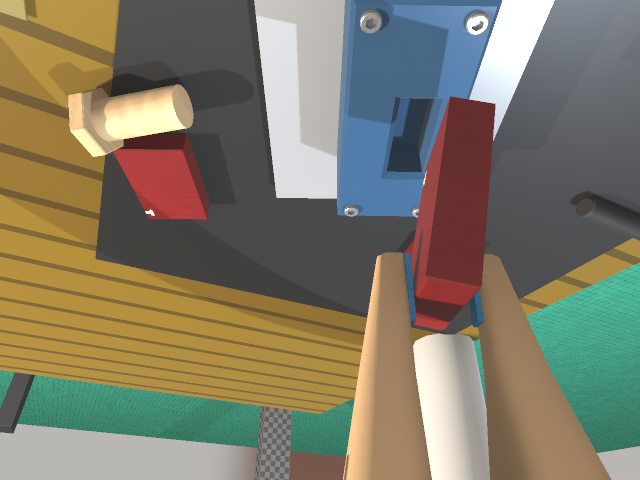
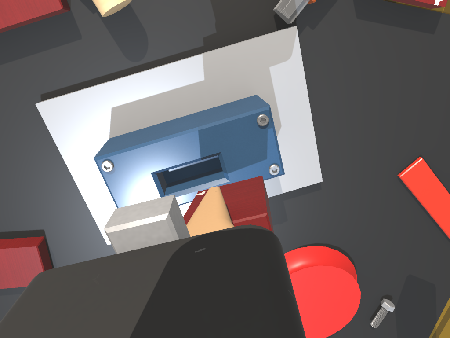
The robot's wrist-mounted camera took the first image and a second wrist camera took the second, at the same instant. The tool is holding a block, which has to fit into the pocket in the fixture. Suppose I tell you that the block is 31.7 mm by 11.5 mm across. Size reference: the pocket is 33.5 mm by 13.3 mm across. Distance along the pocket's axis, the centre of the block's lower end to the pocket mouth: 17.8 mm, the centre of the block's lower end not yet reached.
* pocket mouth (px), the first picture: x=412, y=142
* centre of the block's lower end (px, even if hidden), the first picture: x=456, y=138
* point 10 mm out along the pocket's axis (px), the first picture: x=415, y=163
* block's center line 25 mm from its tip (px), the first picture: x=447, y=212
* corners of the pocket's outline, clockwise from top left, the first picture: x=401, y=102, x=443, y=102, x=422, y=176, x=387, y=175
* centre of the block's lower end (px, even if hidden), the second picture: x=233, y=194
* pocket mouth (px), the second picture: x=191, y=177
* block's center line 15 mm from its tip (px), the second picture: x=231, y=204
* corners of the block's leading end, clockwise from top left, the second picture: x=200, y=192, x=261, y=176, x=266, y=197, x=205, y=211
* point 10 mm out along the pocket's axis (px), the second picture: x=191, y=185
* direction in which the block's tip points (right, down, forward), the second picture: [0.08, -0.21, 0.97]
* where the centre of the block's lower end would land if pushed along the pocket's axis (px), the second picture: x=228, y=179
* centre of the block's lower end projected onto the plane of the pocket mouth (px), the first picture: x=447, y=98

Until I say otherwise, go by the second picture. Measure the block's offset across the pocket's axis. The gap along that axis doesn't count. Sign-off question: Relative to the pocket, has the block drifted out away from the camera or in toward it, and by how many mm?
Out away from the camera, 5 mm

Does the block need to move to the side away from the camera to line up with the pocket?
No

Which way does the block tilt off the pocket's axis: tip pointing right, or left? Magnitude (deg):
9° right

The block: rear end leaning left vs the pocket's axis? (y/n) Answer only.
yes

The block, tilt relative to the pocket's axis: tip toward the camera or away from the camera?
away
